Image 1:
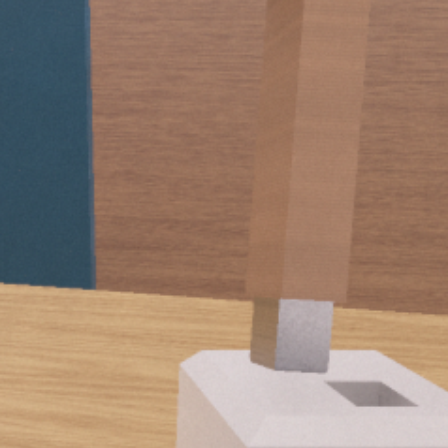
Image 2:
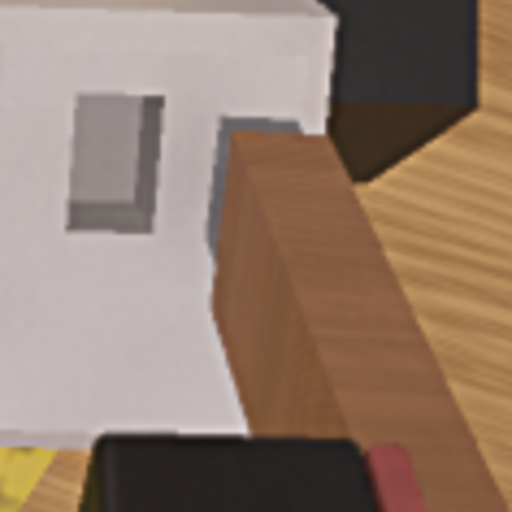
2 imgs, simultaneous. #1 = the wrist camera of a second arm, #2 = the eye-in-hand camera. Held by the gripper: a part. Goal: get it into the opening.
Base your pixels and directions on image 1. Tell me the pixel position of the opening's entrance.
(369, 393)
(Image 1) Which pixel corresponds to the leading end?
(286, 367)
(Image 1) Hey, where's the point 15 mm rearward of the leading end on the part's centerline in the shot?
(300, 187)
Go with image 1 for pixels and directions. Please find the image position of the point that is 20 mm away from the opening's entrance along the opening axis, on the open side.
(388, 152)
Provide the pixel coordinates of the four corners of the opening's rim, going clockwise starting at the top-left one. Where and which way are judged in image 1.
(322, 380), (380, 380), (420, 407), (357, 407)
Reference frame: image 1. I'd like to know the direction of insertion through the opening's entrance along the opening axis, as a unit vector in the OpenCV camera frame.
[0.00, 0.98, 0.20]
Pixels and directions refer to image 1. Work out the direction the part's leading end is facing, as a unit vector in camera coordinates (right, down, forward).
[-0.06, 1.00, 0.06]
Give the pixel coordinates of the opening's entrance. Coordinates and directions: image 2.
(114, 164)
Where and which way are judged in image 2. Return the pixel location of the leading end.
(249, 175)
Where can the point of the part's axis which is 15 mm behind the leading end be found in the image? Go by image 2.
(300, 305)
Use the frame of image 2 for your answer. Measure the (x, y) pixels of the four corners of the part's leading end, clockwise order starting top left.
(218, 112), (296, 116), (280, 237), (204, 233)
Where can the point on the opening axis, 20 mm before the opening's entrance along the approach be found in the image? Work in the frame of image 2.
(190, 286)
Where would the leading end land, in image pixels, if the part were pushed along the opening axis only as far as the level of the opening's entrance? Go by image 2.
(240, 163)
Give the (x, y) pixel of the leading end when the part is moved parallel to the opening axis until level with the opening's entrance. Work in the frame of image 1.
(285, 394)
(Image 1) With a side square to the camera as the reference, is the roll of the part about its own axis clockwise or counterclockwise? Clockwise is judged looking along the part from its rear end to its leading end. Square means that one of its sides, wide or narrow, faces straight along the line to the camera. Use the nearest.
counterclockwise
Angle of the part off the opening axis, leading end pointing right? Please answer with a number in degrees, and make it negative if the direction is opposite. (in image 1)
-0.4
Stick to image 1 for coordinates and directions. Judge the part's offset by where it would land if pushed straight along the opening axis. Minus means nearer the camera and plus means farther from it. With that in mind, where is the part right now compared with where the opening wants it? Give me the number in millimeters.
-2.6 mm
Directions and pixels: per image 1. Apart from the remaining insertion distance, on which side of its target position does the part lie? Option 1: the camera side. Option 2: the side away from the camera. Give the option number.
1
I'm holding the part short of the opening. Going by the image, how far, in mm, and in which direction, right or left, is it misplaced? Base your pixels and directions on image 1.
6.7 mm, left
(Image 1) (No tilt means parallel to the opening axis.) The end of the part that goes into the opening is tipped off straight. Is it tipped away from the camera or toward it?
toward
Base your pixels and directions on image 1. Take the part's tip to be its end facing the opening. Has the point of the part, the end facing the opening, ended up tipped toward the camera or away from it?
Toward the camera
